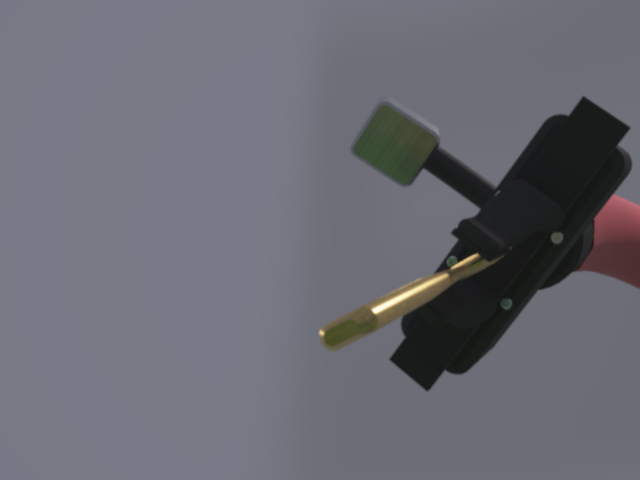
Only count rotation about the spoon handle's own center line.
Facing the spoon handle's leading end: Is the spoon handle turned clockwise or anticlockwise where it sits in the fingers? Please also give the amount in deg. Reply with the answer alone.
25° clockwise
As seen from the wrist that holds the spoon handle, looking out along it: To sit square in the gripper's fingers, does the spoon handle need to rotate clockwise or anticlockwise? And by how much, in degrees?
25° clockwise
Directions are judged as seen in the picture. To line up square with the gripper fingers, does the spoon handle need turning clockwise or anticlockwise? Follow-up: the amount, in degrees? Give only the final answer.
25° anticlockwise
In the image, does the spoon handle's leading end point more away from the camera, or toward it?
toward
